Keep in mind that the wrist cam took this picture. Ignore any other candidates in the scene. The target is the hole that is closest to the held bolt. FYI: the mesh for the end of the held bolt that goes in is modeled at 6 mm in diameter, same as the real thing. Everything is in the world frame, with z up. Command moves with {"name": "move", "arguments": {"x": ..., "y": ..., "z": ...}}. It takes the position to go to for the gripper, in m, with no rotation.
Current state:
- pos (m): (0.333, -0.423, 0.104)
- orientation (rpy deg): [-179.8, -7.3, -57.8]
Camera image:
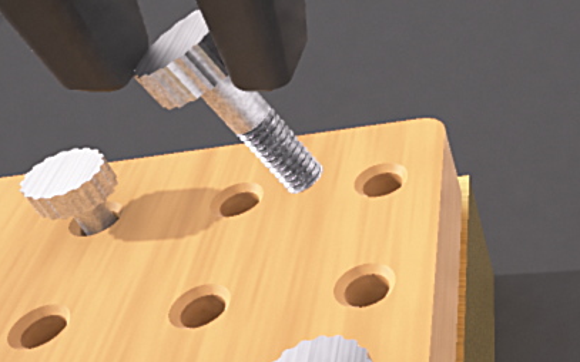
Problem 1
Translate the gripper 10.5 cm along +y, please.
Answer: {"name": "move", "arguments": {"x": 0.333, "y": -0.318, "z": 0.104}}
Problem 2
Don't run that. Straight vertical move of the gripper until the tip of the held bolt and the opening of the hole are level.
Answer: {"name": "move", "arguments": {"x": 0.333, "y": -0.423, "z": 0.086}}
